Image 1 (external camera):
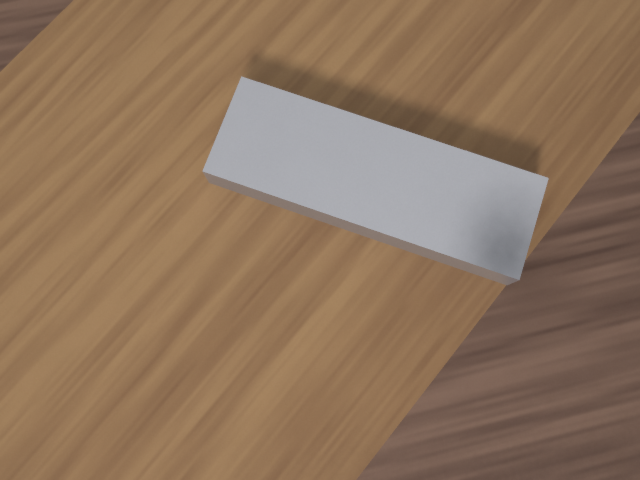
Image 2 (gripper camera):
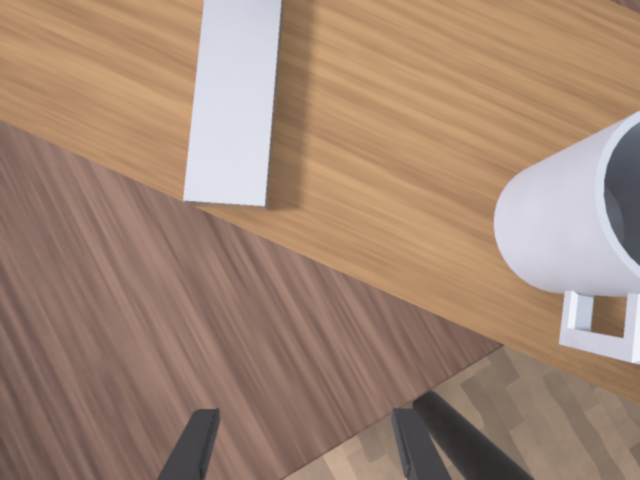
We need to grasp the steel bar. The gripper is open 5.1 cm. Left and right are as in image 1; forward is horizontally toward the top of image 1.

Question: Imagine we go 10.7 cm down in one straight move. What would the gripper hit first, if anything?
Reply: The table
